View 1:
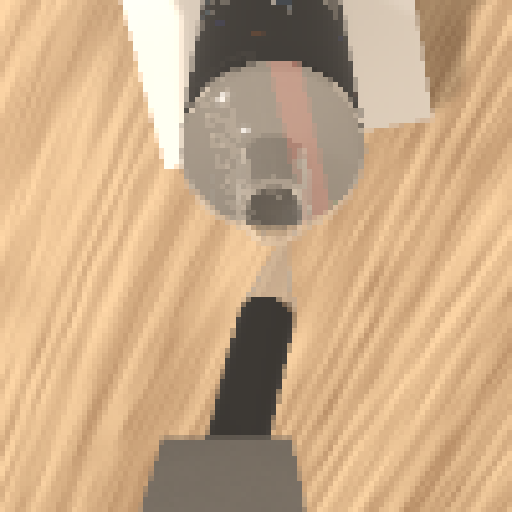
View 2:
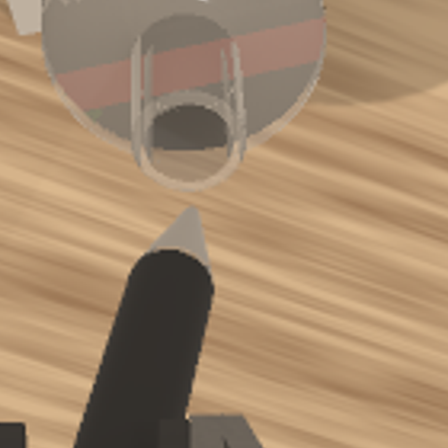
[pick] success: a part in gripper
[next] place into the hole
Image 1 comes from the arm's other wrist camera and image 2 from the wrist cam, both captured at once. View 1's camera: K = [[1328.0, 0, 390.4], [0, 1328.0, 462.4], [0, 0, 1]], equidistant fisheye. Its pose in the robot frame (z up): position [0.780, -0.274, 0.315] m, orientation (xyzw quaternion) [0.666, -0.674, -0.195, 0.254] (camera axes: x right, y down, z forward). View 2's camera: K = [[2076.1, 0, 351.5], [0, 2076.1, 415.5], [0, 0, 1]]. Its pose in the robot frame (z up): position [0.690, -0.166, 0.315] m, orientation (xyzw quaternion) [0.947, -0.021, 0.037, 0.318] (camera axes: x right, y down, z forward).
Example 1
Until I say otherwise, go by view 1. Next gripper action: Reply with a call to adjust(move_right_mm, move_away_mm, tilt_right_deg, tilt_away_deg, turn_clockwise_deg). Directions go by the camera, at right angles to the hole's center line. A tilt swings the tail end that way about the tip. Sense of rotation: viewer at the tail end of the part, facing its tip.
adjust(-1.4, 0.0, 9, -7, 0)
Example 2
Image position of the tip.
(283,246)
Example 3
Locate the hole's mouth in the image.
(273,213)
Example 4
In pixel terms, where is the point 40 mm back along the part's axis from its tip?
(241,425)
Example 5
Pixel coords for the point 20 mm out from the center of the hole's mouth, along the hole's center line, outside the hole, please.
(274,273)
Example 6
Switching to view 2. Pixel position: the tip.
(191,213)
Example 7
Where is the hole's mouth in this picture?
(188,143)
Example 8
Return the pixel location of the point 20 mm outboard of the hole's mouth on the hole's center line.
(193,247)
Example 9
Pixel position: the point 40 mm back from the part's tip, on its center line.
(138,402)
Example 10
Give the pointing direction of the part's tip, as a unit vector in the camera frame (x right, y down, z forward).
[0.04, -0.48, 0.88]
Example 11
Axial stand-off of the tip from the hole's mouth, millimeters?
11.5 mm
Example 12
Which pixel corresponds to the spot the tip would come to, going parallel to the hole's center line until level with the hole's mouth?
(189,155)
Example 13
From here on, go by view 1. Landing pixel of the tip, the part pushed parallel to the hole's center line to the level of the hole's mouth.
(282,213)
